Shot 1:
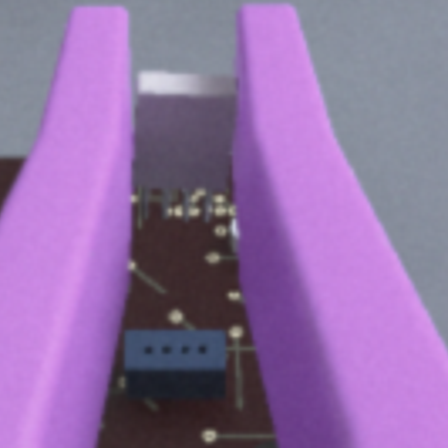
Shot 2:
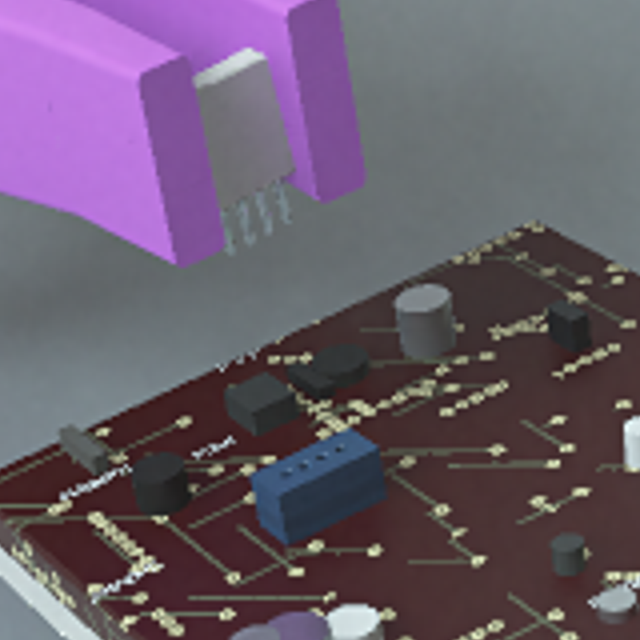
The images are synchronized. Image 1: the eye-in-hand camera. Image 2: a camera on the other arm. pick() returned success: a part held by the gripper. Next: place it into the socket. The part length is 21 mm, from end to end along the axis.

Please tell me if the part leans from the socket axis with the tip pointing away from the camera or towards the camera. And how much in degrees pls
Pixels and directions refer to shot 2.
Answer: 1.9° away

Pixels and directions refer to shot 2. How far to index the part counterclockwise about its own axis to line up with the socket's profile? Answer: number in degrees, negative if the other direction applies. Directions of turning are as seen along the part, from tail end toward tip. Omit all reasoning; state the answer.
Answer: 0.0

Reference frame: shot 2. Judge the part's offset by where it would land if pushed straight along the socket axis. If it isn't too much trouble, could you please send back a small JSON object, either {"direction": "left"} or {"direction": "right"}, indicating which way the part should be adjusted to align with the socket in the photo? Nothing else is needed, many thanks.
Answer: {"direction": "right"}

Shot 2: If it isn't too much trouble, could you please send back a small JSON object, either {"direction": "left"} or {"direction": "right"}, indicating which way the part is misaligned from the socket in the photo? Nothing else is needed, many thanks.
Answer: {"direction": "left"}

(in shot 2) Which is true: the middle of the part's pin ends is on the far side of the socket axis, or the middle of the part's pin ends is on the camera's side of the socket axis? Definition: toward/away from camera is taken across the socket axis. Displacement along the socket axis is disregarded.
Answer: far side
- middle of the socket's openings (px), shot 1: [175, 349]
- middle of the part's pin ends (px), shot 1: [174, 217]
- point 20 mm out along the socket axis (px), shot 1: [173, 252]
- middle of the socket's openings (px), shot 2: [314, 461]
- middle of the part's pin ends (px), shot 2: [260, 237]
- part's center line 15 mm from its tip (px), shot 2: [228, 122]
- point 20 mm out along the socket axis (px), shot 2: [286, 315]
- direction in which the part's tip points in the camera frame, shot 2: [0.31, 0.75, 0.59]
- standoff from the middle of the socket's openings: 29.3 mm
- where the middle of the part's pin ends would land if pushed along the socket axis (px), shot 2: [301, 453]
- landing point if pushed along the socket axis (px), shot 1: [176, 364]
